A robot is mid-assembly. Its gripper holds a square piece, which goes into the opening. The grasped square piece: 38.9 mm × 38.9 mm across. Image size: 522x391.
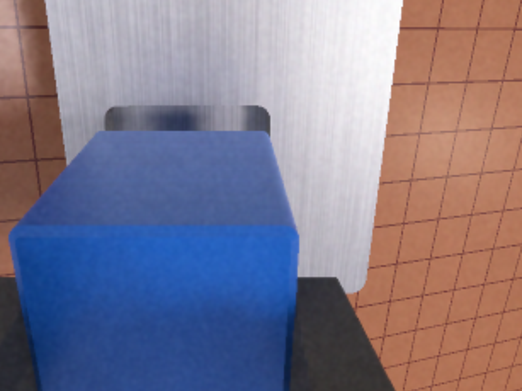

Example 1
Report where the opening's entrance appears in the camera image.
(189,189)
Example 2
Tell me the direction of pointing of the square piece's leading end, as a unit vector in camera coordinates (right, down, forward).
[0.00, -0.51, 0.86]
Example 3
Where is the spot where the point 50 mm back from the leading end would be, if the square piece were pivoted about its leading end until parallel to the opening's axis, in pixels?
(171,313)
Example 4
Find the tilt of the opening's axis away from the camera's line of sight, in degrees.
16°
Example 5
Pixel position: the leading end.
(184,215)
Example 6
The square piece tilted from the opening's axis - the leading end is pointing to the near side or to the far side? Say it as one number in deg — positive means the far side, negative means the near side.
0
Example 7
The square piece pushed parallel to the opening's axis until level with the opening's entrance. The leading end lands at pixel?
(188,189)
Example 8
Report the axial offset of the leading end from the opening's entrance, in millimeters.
21.4 mm
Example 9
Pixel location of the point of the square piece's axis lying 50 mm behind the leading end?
(167,313)
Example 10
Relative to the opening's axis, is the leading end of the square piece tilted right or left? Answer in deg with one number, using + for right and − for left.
1
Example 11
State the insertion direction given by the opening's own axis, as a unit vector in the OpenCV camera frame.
[-0.01, -0.51, 0.86]
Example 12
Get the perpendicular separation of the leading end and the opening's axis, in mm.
0.3 mm
